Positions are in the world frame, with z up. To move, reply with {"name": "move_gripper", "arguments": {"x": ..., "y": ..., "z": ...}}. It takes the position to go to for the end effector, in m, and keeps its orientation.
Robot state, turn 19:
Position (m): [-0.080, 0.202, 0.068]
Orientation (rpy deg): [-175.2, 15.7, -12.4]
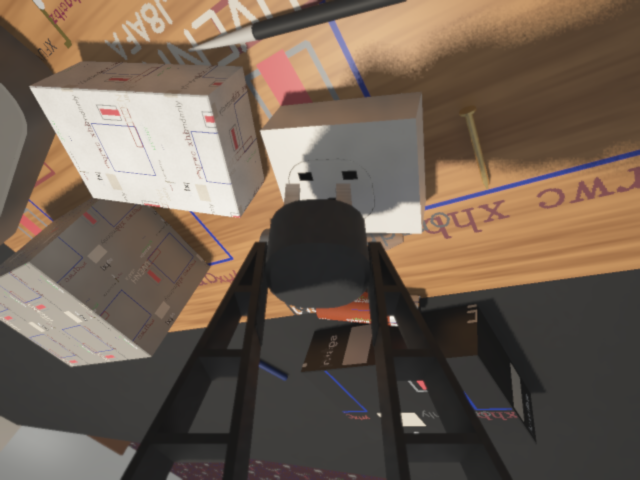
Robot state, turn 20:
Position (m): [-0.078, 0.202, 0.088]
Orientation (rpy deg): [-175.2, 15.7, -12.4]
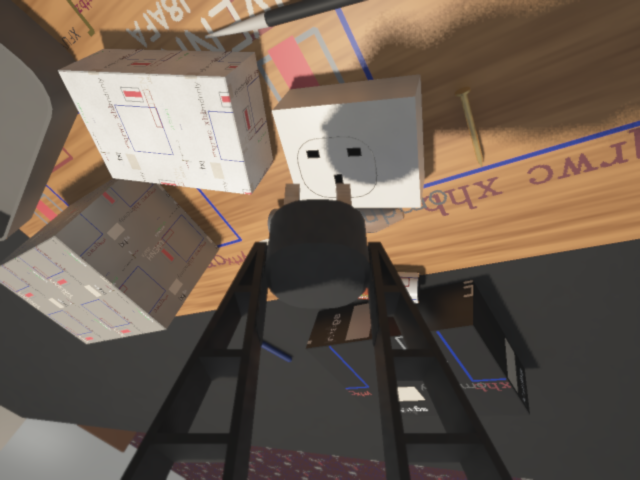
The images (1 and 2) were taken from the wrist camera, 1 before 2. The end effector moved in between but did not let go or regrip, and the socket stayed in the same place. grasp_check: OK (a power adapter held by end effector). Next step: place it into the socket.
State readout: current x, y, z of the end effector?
[-0.078, 0.202, 0.088]

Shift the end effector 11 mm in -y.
{"name": "move_gripper", "arguments": {"x": -0.078, "y": 0.191, "z": 0.088}}

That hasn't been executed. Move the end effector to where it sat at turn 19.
{"name": "move_gripper", "arguments": {"x": -0.080, "y": 0.202, "z": 0.068}}
